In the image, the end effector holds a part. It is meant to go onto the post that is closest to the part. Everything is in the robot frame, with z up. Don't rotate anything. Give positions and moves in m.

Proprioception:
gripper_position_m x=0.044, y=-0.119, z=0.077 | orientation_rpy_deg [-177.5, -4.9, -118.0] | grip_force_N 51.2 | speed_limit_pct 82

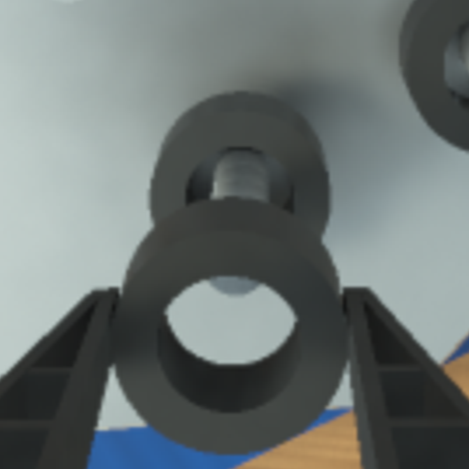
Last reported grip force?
51.2 N
